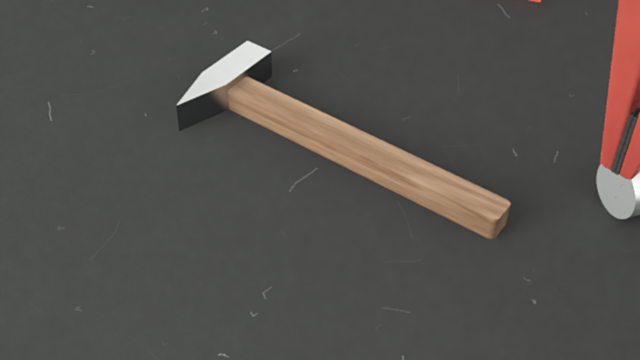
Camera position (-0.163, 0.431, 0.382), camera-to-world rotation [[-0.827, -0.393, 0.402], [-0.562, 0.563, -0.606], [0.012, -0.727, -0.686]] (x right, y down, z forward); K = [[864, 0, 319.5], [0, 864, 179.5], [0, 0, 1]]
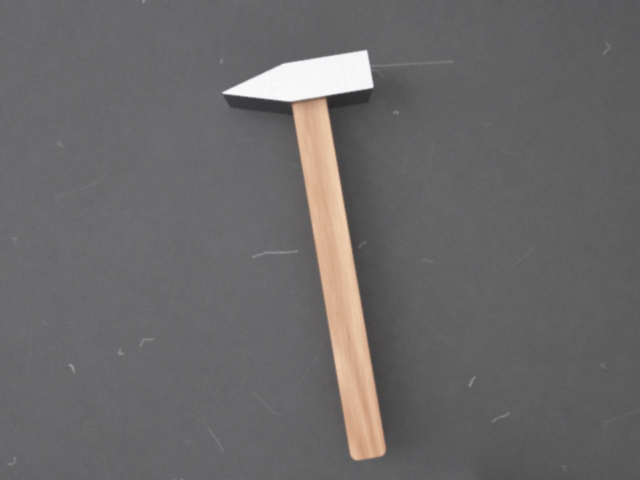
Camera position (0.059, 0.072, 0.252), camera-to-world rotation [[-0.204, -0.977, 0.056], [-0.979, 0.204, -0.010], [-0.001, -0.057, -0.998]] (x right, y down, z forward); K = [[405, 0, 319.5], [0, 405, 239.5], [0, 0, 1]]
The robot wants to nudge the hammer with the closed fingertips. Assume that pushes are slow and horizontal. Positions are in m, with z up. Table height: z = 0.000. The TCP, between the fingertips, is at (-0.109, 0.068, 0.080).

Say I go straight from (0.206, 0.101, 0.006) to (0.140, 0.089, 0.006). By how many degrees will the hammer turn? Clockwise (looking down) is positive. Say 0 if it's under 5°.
-38
